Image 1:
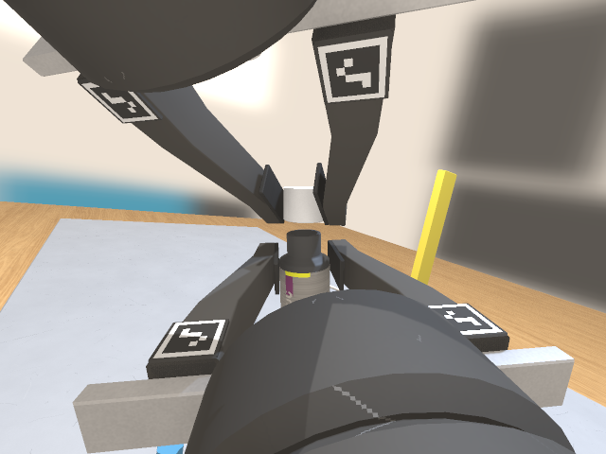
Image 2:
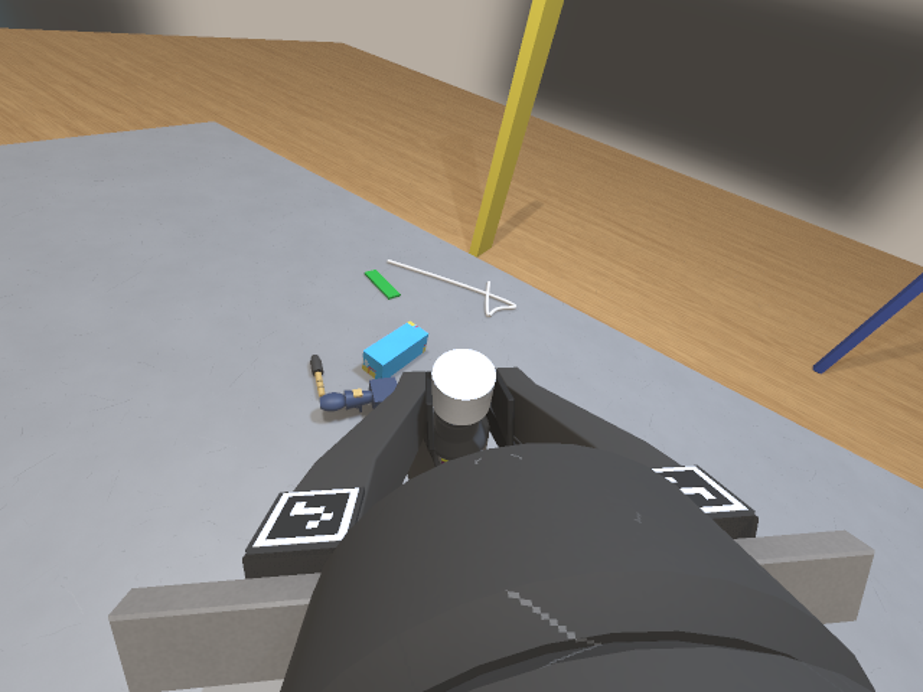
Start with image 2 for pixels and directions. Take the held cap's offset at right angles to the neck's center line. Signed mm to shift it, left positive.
1.4 mm
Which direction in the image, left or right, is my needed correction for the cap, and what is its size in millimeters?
Left, 1.4 mm
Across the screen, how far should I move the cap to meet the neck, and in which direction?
1.4 mm to the left
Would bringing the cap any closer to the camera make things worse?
Yes
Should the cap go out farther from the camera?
Yes
